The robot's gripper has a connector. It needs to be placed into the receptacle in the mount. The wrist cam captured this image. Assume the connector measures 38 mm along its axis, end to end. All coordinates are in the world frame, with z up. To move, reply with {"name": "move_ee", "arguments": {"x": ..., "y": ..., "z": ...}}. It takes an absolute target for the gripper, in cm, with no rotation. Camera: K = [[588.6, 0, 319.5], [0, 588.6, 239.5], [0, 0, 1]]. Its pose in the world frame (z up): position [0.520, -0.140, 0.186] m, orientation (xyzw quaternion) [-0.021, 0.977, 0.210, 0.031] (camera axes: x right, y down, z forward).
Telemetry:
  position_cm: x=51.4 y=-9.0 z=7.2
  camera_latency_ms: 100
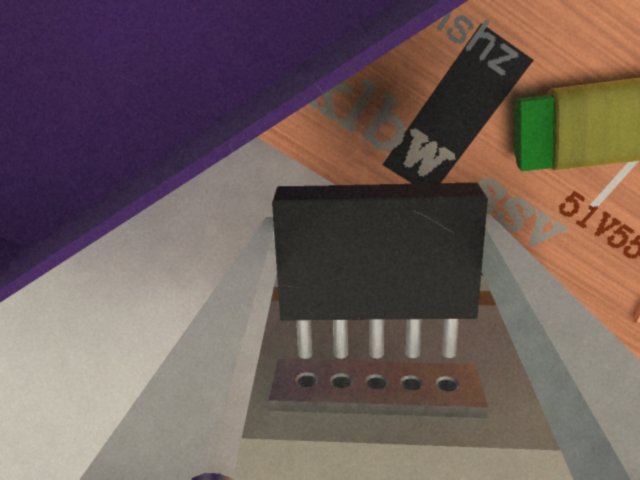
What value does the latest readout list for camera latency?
100 ms
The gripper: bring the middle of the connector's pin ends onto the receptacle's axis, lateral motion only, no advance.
{"name": "move_ee", "arguments": {"x": 51.4, "y": -9.0, "z": 7.2}}
